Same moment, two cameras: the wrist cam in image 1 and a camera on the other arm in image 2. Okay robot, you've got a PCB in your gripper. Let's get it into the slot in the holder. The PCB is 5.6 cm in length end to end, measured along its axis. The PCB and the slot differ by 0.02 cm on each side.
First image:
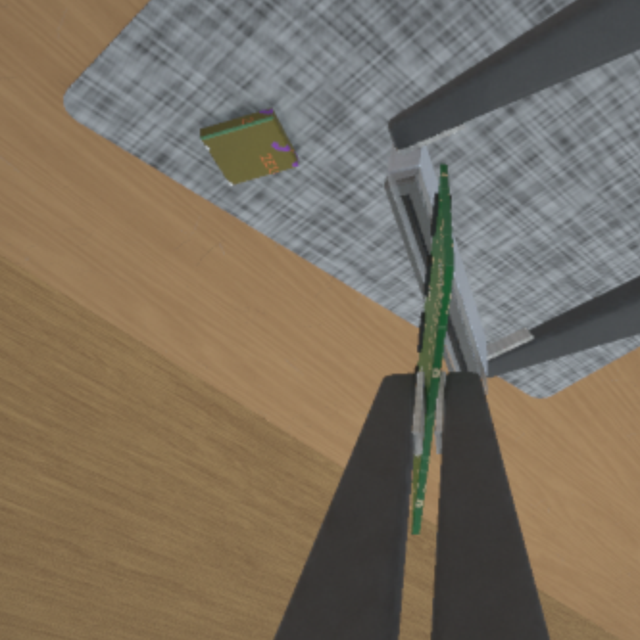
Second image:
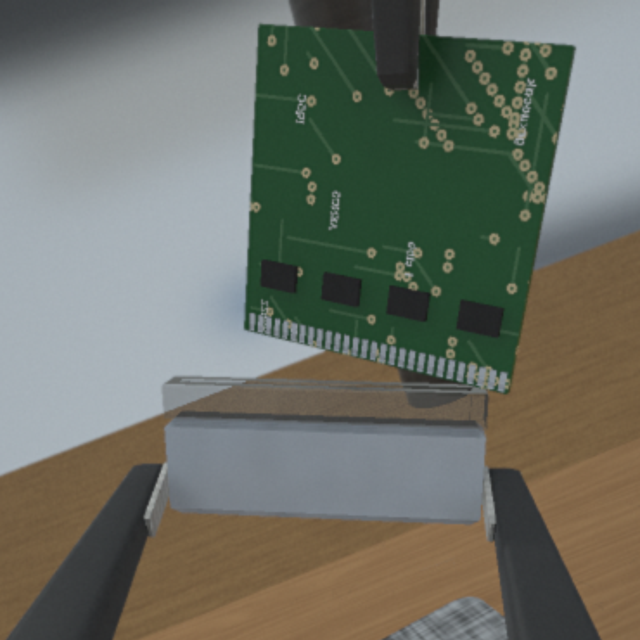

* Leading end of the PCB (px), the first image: [430, 282]
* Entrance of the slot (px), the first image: [440, 300]
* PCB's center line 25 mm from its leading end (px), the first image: [430, 331]
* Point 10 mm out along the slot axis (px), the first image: [439, 322]
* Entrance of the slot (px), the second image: [325, 384]
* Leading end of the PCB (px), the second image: [368, 359]
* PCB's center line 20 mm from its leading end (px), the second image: [379, 255]
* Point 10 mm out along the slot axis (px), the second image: [325, 334]
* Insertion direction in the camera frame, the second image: [-0.01, 0.94, 0.33]
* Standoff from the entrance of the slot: 5.2 mm
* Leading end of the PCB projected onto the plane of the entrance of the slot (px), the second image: [367, 385]
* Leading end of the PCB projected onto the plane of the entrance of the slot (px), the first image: [430, 271]
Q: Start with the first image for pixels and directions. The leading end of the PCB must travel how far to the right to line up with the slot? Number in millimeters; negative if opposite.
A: 2.7
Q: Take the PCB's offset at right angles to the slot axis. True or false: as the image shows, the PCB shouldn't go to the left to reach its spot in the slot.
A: True
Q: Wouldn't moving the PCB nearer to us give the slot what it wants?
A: No
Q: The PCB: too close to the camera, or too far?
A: Too close
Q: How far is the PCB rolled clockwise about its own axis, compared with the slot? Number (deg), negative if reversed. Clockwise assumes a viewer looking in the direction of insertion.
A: 22.4
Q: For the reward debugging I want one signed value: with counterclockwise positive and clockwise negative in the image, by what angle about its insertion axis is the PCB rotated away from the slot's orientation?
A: -22.4°
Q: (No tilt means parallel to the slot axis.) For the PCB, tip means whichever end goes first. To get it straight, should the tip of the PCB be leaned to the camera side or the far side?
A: Lean it 6.7° to the camera side.
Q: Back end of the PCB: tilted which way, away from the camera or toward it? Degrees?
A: Toward the camera, 6.7°
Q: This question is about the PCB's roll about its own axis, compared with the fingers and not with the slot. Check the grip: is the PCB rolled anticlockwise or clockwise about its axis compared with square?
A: Clockwise
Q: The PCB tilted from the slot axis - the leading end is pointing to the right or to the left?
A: Left
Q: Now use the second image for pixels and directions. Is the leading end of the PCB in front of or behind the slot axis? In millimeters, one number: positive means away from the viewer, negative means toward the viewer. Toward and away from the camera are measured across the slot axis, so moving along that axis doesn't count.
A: -0.9
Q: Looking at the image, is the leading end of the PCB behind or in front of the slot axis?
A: In front
